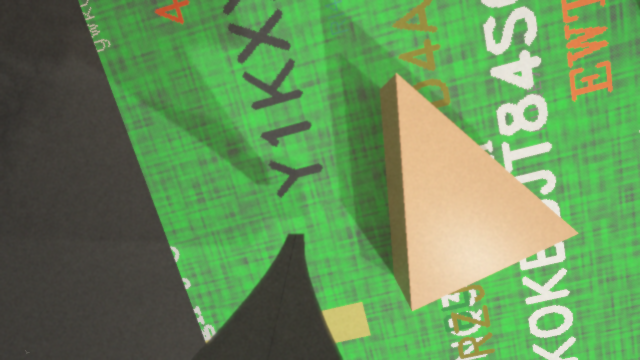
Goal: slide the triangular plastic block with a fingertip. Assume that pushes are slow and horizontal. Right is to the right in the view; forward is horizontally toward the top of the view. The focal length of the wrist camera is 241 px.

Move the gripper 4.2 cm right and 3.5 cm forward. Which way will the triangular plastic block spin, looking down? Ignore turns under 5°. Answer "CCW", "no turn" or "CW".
CW
